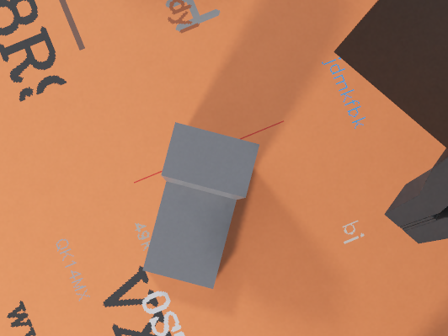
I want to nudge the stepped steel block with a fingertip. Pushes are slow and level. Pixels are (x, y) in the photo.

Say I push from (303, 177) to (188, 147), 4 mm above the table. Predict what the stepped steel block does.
It slides, and turns counterclockwise by about 55° (seen from above).
